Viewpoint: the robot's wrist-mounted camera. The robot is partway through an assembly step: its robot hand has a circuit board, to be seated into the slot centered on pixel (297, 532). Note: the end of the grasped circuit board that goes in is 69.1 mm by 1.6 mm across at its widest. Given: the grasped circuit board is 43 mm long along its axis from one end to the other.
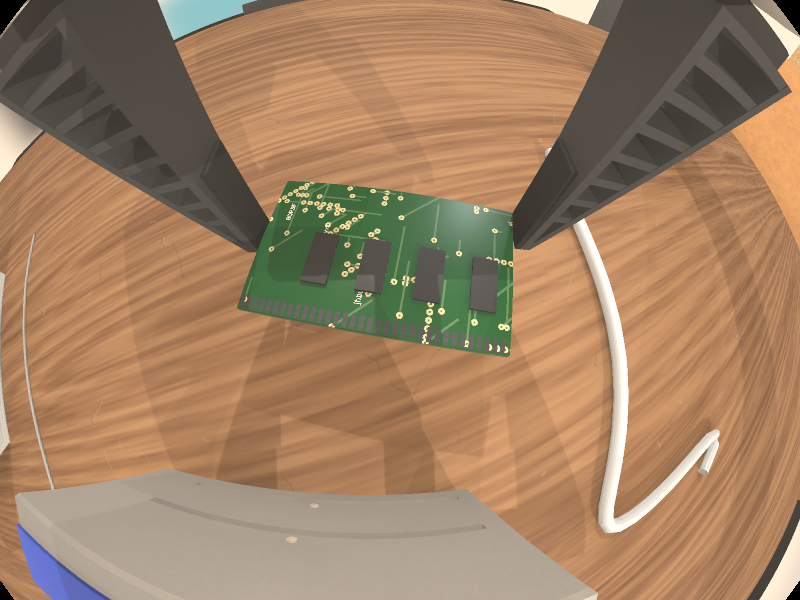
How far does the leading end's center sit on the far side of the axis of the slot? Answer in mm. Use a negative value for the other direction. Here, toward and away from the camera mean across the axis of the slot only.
12

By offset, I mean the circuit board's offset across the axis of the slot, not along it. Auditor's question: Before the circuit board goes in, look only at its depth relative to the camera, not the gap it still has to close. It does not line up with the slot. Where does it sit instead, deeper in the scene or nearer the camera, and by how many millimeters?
Deeper in the scene, 12 mm

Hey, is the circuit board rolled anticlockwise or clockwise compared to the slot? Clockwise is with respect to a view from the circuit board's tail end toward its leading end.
clockwise

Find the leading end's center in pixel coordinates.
[365, 334]

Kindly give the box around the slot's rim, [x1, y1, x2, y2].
[149, 497, 485, 528]

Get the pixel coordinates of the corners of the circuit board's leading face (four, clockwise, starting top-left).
[240, 309], [504, 355], [502, 356], [243, 311]

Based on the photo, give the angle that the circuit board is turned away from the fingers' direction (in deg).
93 deg

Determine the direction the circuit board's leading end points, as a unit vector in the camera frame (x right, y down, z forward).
[-0.17, 0.93, -0.33]

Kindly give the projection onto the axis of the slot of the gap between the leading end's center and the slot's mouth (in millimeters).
42 mm

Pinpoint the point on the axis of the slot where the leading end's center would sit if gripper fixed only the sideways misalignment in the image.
[296, 317]
